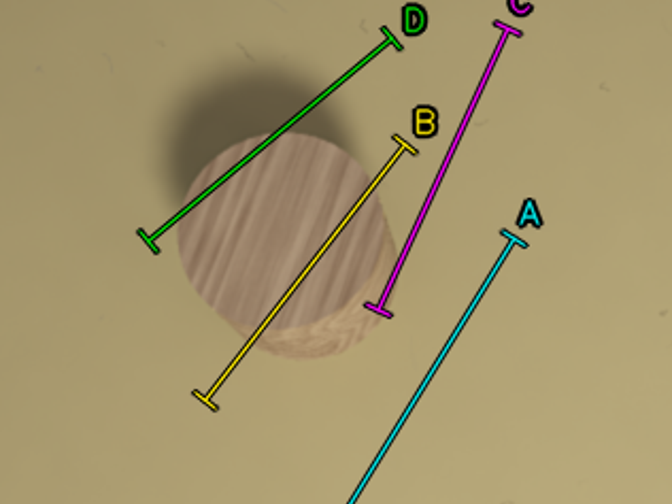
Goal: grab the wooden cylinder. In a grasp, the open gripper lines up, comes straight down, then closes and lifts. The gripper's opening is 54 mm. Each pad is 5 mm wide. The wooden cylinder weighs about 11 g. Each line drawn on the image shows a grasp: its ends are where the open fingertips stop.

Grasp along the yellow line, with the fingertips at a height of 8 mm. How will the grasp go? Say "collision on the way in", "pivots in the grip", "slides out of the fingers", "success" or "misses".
success
